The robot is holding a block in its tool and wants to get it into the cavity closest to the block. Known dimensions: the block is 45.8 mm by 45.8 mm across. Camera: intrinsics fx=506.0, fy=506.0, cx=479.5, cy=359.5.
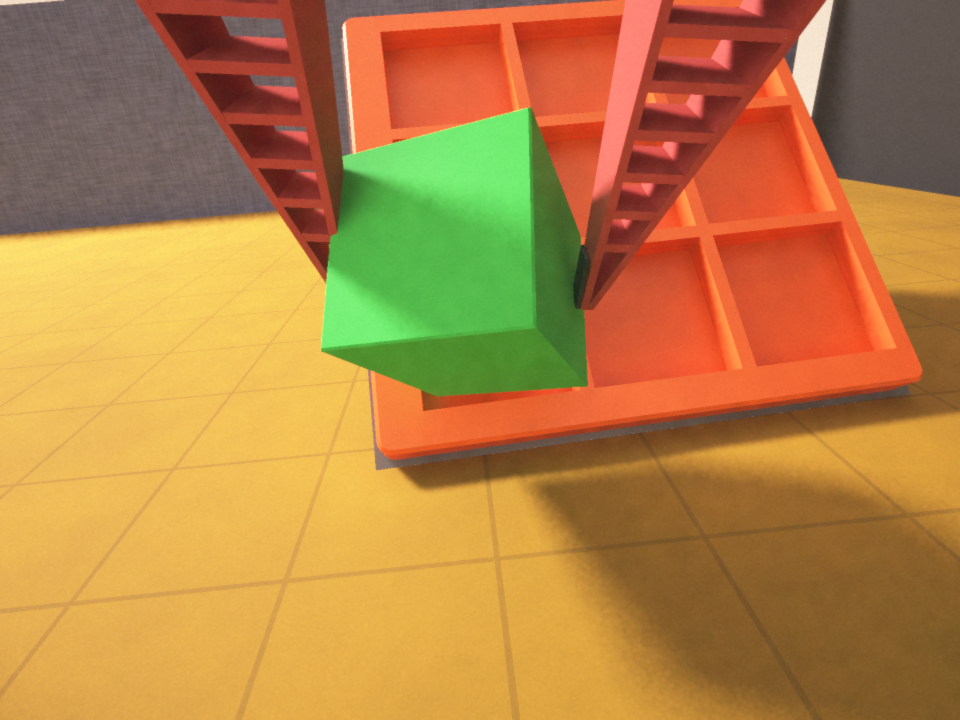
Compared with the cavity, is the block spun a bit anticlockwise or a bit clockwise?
clockwise
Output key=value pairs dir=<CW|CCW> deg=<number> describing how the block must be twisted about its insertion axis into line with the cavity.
dir=CCW deg=9
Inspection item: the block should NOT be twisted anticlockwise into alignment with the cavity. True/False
False
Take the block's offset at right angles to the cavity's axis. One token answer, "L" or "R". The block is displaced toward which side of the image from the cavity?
R
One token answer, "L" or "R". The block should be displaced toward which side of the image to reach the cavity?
L
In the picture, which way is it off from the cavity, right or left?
right
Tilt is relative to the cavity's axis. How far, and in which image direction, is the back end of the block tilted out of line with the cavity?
22° to the left
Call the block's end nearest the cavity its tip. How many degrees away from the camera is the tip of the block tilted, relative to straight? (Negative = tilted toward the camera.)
9°
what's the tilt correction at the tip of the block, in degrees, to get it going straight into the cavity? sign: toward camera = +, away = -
+9°
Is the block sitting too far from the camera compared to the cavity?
No
